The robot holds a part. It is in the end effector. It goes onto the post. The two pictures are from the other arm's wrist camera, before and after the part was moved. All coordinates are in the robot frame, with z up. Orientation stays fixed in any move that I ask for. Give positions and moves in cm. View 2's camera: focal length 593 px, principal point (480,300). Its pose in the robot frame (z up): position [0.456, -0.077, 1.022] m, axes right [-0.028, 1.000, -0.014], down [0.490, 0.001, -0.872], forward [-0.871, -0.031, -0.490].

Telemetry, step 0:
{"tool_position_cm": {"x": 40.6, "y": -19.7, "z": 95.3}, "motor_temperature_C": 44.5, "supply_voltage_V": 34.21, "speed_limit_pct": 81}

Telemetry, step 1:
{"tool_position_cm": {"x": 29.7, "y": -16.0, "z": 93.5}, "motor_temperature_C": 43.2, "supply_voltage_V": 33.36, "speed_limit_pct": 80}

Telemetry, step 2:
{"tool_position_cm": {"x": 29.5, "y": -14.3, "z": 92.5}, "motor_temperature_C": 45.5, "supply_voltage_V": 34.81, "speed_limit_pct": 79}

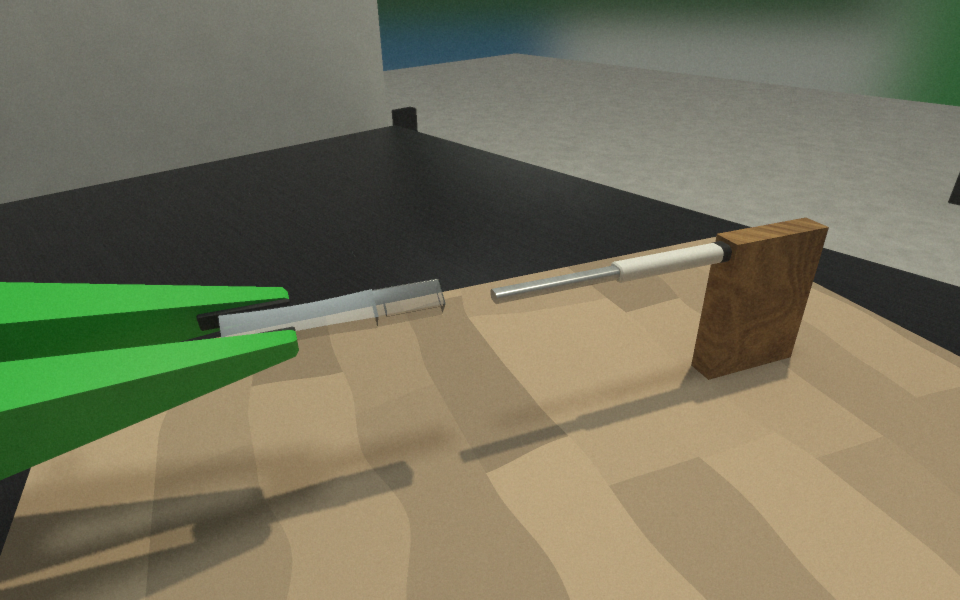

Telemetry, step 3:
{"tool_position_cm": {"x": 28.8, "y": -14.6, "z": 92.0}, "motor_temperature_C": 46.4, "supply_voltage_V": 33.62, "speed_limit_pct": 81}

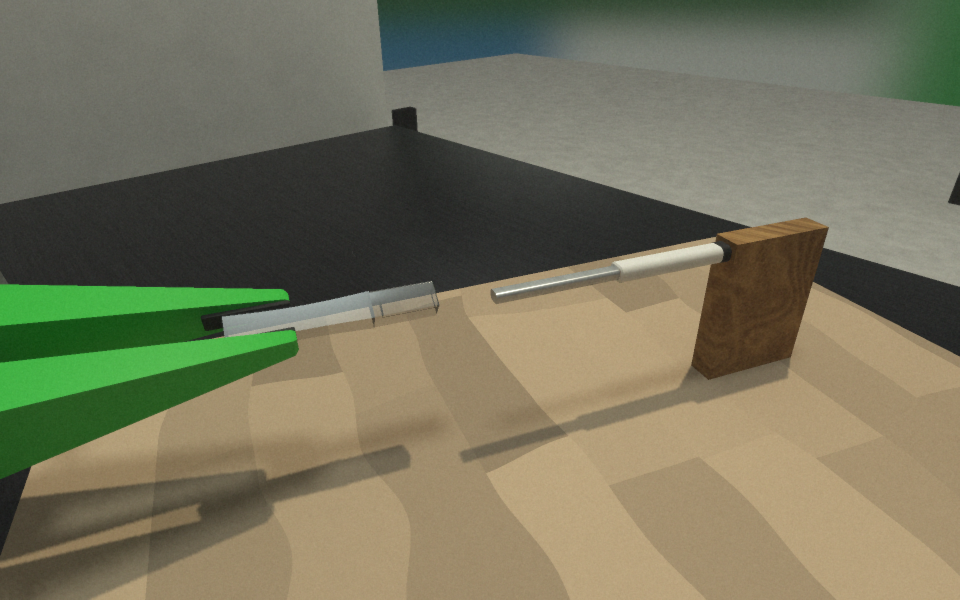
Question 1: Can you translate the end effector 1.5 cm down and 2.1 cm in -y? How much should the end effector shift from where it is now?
{"x": 0.0, "y": -2.1, "z": -1.5}
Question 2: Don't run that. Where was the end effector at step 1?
{"x": 29.7, "y": -16.0, "z": 93.5}
